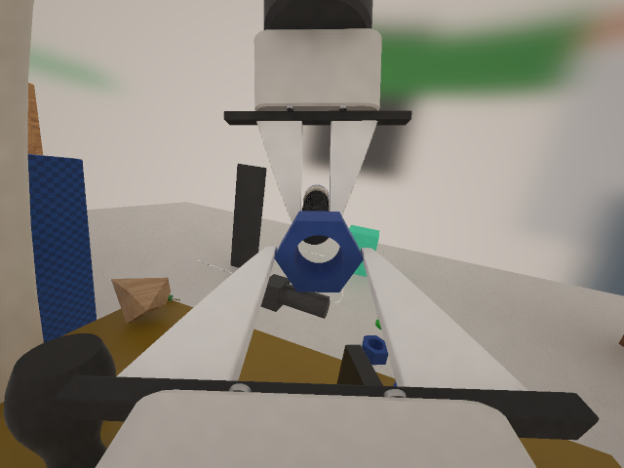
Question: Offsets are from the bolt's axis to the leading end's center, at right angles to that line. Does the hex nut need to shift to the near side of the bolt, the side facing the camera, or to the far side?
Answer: near
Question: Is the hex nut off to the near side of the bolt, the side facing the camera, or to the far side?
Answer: far
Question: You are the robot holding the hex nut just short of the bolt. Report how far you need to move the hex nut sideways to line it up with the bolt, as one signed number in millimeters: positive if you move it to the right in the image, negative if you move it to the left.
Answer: -3.0 mm
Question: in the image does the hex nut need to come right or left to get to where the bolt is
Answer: left
